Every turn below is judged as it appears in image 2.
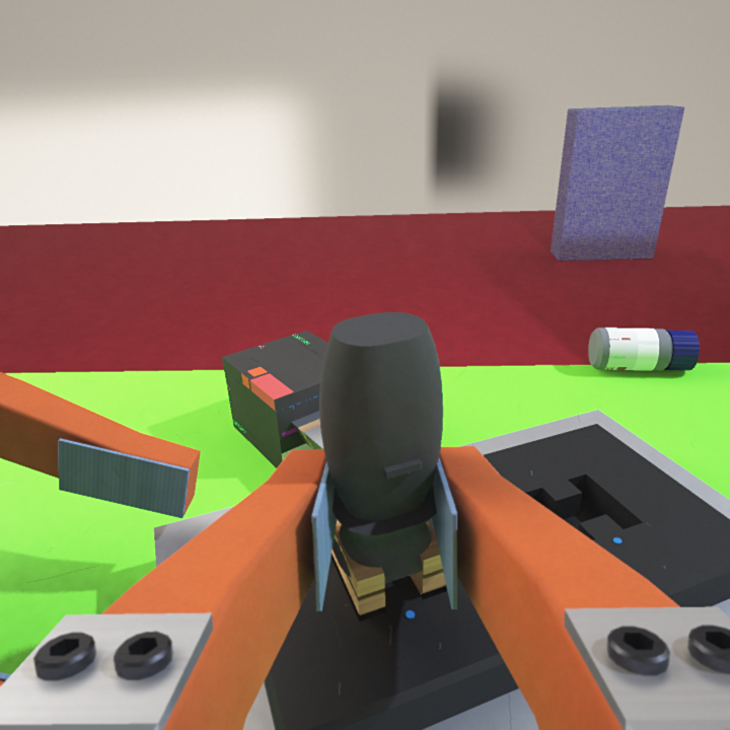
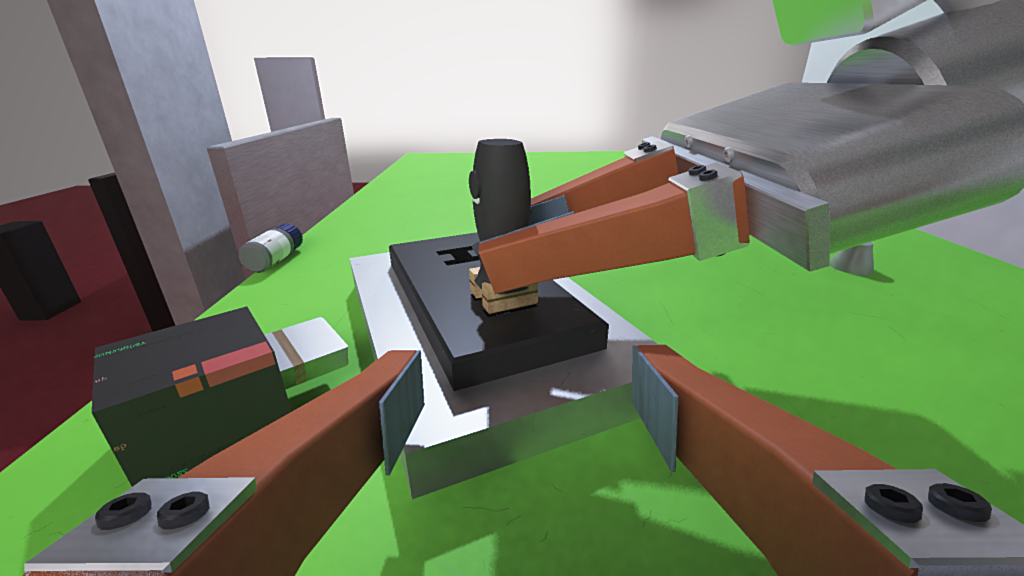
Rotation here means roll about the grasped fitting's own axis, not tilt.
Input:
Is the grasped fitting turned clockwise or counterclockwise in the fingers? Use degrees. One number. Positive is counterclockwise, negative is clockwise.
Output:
22
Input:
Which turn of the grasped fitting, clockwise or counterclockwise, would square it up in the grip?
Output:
Clockwise
